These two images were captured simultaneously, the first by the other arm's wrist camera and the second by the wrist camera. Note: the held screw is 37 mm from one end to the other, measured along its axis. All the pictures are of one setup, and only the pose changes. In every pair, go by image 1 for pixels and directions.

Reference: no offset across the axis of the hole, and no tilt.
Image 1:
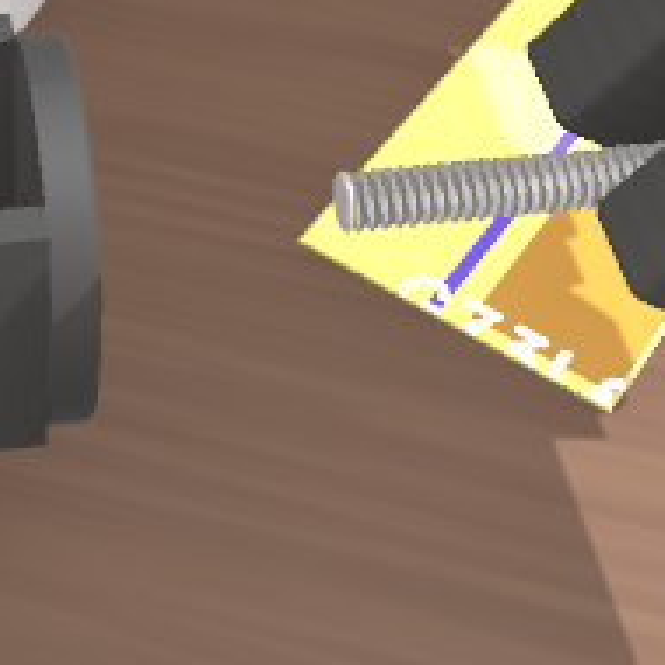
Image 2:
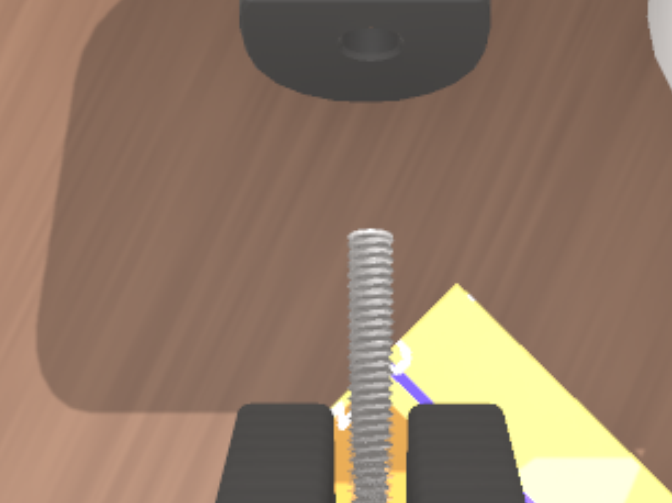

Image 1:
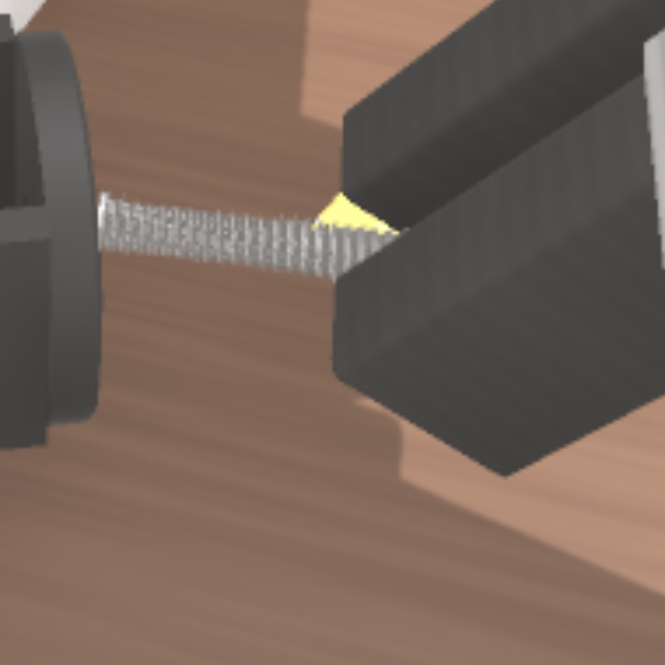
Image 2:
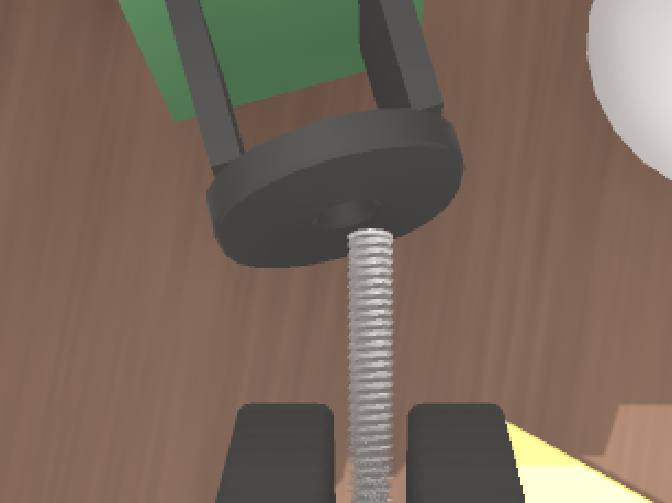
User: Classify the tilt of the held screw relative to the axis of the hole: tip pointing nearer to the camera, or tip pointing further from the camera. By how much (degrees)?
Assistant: Further, 9.6 degrees
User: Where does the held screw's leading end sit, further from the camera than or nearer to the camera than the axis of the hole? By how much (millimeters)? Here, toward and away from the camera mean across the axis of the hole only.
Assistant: Further, 2.7 mm
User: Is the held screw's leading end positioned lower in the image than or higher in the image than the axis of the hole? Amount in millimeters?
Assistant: Higher, 0.3 mm

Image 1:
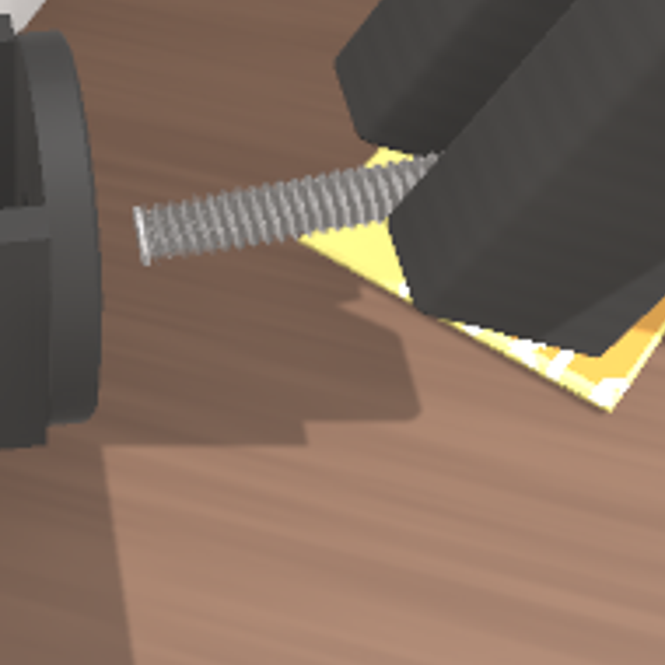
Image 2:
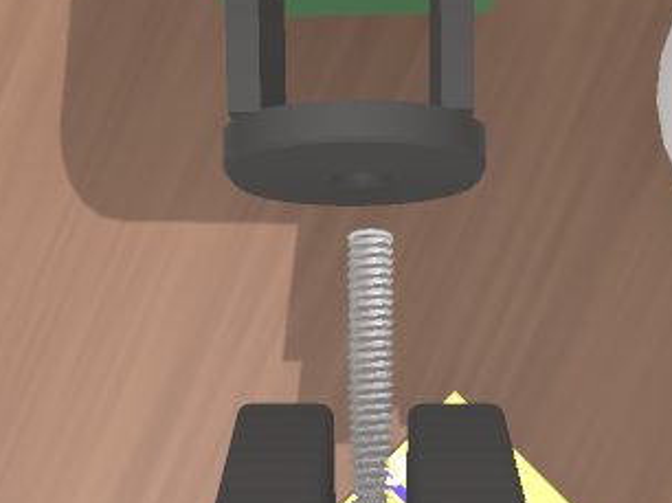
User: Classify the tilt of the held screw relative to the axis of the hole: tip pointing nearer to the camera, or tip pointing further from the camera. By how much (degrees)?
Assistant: Further, 6.3 degrees
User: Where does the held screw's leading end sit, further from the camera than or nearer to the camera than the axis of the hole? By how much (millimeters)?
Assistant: Further, 2.7 mm
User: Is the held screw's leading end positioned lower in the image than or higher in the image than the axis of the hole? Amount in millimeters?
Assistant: Lower, 1.2 mm
